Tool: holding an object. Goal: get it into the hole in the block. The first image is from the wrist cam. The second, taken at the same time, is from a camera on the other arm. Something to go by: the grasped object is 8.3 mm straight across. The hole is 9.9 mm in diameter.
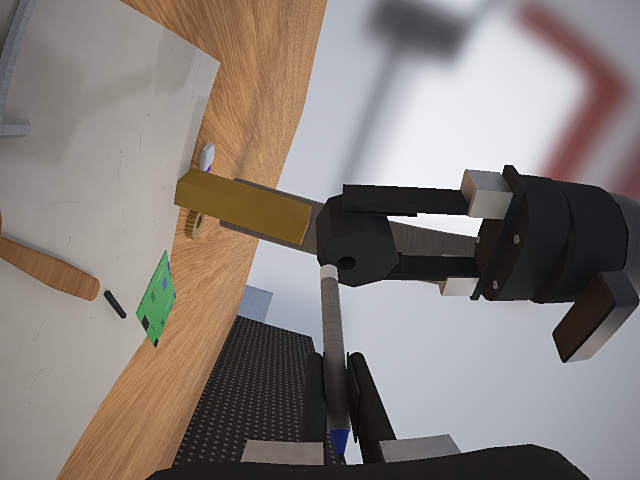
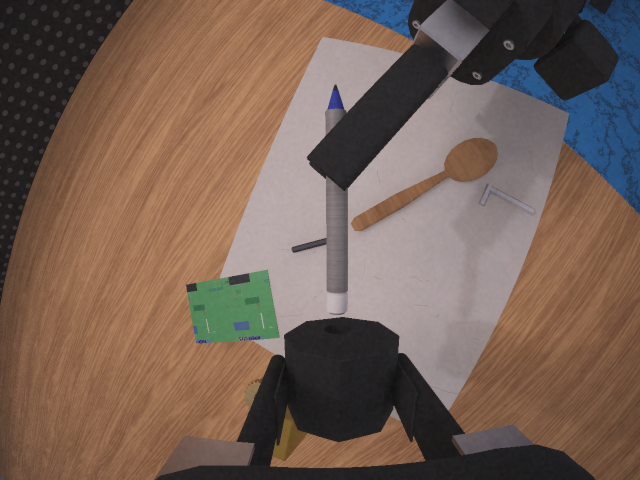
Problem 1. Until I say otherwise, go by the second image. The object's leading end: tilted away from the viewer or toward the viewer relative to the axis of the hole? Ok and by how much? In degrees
0.0 degrees

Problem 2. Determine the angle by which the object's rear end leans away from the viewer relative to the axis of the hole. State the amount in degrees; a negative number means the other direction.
0.0

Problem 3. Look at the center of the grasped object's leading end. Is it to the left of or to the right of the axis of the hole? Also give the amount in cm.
0.01 cm left

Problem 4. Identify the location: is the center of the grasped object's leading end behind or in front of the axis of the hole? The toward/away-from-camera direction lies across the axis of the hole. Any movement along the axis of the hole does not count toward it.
Behind

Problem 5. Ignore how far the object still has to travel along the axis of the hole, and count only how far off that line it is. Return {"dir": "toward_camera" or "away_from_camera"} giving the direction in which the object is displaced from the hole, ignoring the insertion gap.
{"dir": "away_from_camera"}

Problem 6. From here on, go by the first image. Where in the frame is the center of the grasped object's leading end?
[328, 268]

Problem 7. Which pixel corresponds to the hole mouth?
[346, 263]

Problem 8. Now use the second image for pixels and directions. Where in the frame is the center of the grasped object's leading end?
[337, 312]

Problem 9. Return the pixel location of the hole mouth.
[337, 329]

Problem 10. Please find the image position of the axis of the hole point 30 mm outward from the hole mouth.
[337, 249]

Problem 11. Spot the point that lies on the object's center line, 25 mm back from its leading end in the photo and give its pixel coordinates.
[337, 250]

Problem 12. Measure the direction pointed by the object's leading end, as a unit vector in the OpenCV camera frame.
[0.01, 0.99, 0.10]

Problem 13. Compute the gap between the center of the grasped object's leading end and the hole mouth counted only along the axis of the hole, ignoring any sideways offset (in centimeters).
0.35

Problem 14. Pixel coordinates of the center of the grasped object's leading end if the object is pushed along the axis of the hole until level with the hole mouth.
[337, 320]

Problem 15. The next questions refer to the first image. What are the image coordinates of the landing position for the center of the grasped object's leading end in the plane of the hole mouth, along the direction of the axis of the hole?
[327, 263]
